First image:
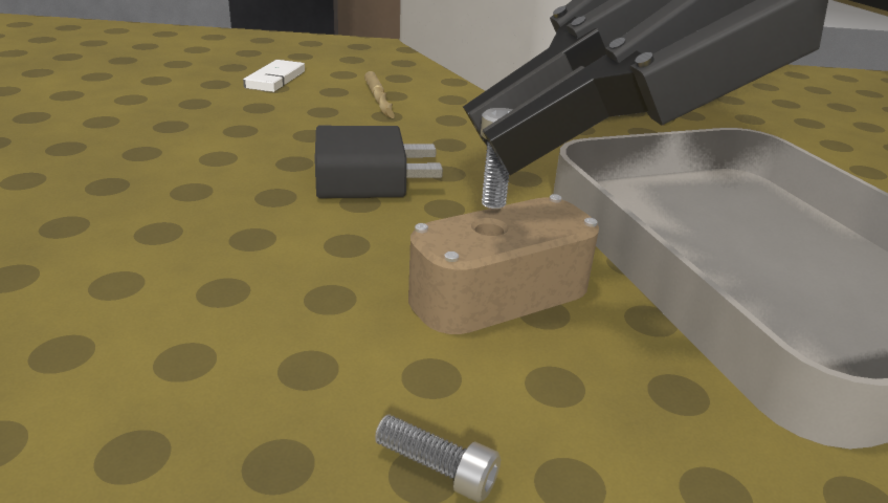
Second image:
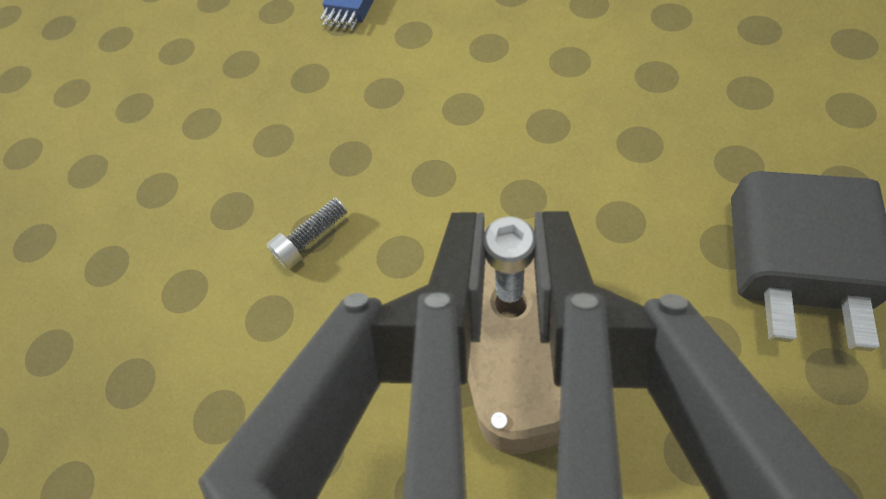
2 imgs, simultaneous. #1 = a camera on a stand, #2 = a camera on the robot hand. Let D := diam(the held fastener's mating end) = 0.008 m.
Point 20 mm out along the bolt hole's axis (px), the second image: (511, 270)
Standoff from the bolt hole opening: 8.6 mm
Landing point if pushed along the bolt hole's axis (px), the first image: (491, 227)

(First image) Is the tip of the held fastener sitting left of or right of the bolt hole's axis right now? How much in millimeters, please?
Right, 0.5 mm
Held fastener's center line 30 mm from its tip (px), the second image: (509, 237)

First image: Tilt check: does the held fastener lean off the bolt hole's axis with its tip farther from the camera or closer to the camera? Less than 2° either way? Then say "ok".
ok
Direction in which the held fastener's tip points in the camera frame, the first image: [-0.05, 0.86, 0.51]
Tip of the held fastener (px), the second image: (509, 290)
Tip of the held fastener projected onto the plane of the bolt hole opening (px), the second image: (509, 302)
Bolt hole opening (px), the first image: (489, 226)
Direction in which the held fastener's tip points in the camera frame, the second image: [0.10, 0.47, 0.88]
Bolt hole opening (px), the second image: (511, 300)
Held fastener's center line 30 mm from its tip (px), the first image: (502, 114)
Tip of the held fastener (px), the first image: (493, 203)

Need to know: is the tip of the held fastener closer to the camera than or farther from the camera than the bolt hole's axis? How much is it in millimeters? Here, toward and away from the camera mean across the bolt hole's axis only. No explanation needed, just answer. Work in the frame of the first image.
Closer, 0.3 mm

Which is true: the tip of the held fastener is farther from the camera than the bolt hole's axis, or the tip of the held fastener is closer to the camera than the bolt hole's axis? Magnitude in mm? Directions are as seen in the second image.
Closer, 0.4 mm
